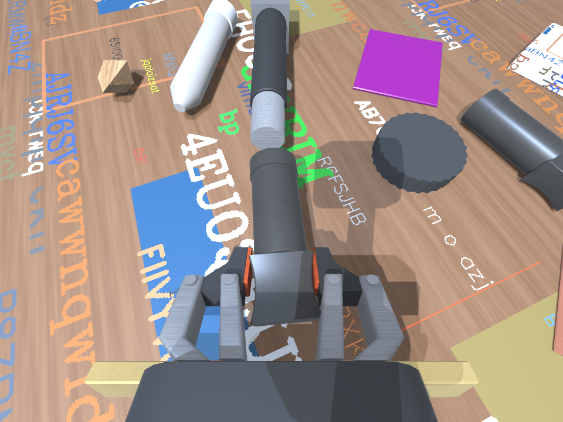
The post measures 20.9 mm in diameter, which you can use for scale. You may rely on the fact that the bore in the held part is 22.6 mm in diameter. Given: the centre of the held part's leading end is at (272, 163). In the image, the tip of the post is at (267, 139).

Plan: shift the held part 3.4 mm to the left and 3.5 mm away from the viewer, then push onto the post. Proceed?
Not yet. Tilt the held part's back end 5° to the left and 3° away from the viewer, pivoting on its leading end. Then make that move, and push it straight on.
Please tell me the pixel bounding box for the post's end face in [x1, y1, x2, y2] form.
[250, 127, 284, 150]
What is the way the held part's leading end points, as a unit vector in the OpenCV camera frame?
[-0.09, -0.88, 0.46]
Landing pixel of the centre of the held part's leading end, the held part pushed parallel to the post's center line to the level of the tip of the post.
(273, 135)
